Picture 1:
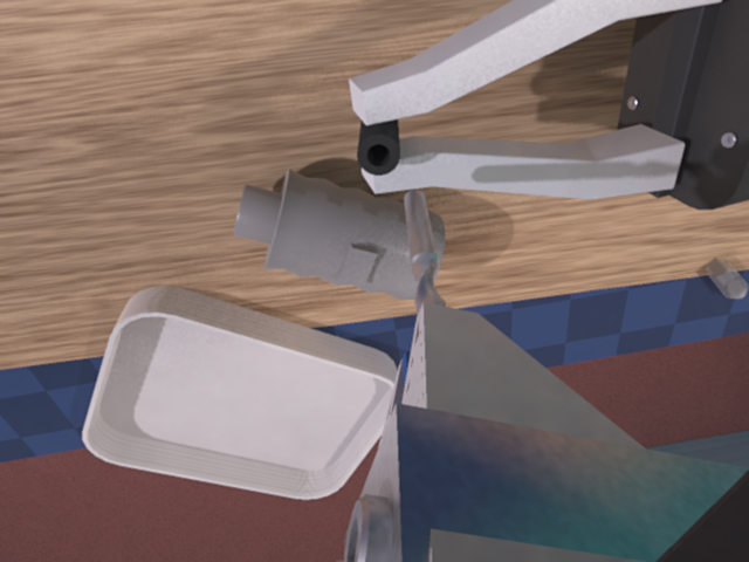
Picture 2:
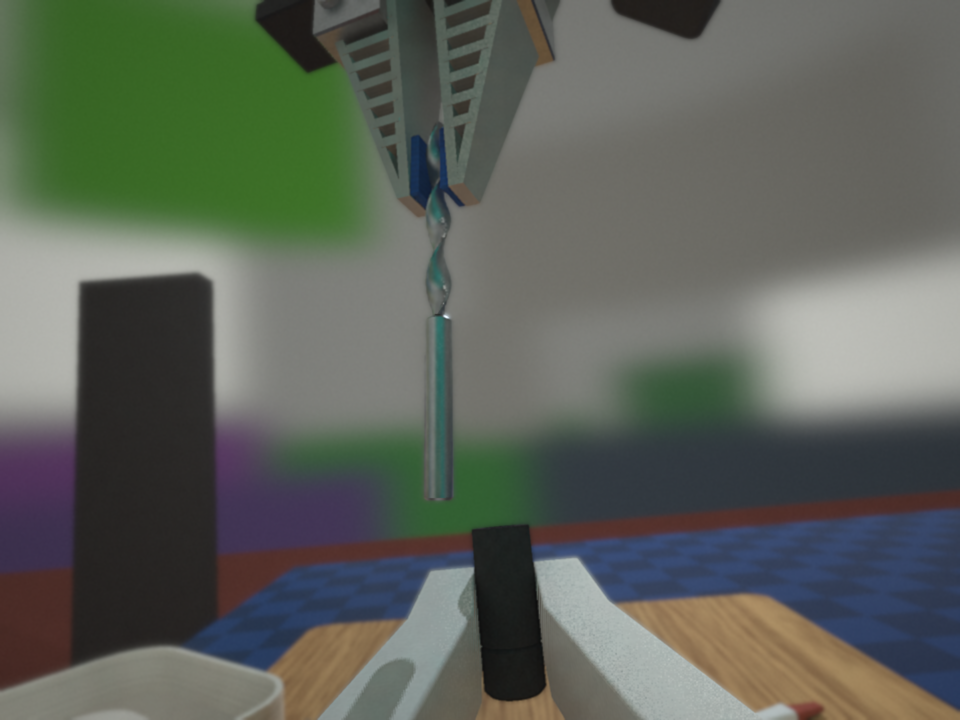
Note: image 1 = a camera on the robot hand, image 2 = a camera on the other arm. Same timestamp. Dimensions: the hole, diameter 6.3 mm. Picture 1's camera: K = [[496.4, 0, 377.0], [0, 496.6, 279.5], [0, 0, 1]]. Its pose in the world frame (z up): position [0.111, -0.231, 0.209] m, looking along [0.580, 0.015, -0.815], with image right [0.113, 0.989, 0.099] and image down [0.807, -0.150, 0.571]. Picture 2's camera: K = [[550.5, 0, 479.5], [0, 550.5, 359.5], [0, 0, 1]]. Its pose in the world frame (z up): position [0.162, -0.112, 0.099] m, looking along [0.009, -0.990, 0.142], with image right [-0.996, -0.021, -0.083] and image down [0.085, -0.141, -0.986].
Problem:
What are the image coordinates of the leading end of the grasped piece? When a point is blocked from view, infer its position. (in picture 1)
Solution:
(414, 198)

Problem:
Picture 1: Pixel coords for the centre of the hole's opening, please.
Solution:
(378, 155)

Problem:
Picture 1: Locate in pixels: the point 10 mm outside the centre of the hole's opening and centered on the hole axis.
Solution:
(378, 171)

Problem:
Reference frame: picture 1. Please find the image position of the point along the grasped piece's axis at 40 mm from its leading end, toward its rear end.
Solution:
(426, 277)

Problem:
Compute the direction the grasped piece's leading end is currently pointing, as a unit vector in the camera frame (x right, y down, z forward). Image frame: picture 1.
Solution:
[0.00, -0.53, 0.85]

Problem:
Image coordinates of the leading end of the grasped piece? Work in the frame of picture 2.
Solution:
(438, 500)

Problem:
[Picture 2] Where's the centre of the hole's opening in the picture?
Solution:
(500, 526)

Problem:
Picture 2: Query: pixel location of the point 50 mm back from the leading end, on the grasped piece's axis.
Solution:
(438, 249)

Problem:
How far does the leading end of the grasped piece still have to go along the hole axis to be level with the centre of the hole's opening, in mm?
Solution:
6 mm

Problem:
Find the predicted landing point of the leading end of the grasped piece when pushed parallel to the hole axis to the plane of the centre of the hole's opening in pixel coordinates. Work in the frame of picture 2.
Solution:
(441, 533)

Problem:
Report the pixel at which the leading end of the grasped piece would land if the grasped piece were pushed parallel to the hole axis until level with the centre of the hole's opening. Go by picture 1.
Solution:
(413, 189)

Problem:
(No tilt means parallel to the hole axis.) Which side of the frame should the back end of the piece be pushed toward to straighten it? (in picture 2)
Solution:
Left

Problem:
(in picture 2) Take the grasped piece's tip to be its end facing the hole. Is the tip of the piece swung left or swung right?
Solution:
It's swung left.

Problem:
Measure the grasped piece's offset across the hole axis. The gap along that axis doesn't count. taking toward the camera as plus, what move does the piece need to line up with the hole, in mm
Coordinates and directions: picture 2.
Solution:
-8 mm

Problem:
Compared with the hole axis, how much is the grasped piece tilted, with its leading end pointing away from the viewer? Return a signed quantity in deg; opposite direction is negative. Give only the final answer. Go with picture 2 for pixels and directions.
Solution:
1

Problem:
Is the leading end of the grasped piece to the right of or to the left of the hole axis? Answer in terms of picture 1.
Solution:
Right

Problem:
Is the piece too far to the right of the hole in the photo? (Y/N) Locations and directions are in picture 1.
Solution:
Y
